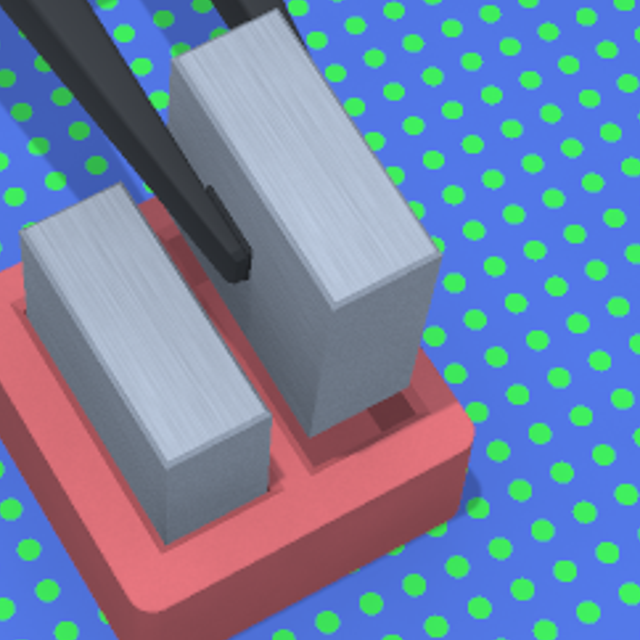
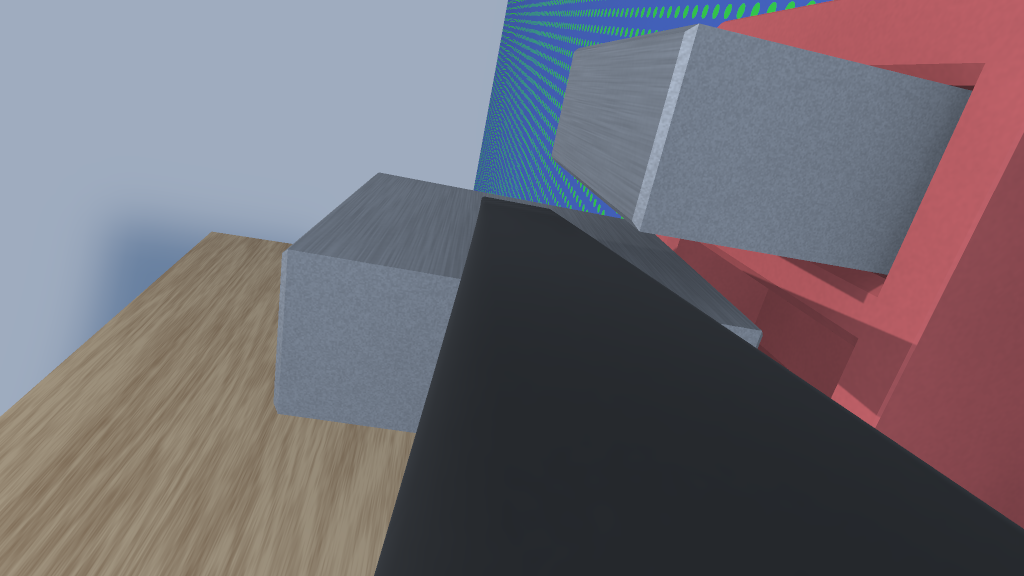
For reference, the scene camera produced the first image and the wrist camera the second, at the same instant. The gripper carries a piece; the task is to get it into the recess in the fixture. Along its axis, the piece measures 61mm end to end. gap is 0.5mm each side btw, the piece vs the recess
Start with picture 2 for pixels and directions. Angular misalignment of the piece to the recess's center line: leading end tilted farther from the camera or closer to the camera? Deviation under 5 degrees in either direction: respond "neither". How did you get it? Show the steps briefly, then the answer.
If it were straight, the piece would be seen about 64° from end-on
It's seen about 67° from end-on
Its tail end leans 67 - 64 = 3° farther from the camera, so its leading end points closer to the camera
Final answer: neither
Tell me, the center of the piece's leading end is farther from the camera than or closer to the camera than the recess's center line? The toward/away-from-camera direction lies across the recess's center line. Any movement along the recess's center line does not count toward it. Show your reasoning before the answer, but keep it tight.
Picture 2: leading end at [671, 319], recess at [714, 329]
Picture 1: leading end at [283, 295], recess at [289, 321]
Let g be the gap along the axis, d the offset away from picture 2's camera, and s the offset downward in picture 2
s ≈ -0.6 mm
In picture 2 it looks 7.6 mm out along the axis: 0.86 g + 0.5 d = 7.6
In picture 1 it looks -1.6 mm across the axis (right is positive): 0.82 d + 0.57 s = -1.6
Solving: g = 9.7 mm, d = -1.5 mm
Final answer: Closer
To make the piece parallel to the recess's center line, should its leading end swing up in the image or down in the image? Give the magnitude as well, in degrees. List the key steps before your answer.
Leading end at [671, 319]
50 mm back along its center line: [398, 273]
If it were straight, that would be at [395, 279]
The difference has a component of 6.7 px up in the image
At about 5.86 px/mm, that's 6.7 / 5.86 = 1.1 mm
Its tail end leans asin(1.1 / 50) = 1° that way, so its leading end points down in the image
Final answer: 1 degree up
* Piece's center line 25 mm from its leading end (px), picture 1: [291, 240]
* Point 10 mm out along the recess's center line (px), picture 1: [291, 297]
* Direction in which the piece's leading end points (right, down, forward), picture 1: [-0.02, 0.46, 0.89]
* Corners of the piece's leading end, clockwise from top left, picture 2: [645, 228], [762, 335], [711, 464], [621, 311]
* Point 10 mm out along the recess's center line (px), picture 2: [665, 322]
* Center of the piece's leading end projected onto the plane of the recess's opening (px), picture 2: [719, 327]
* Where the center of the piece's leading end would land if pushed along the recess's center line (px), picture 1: [281, 318]
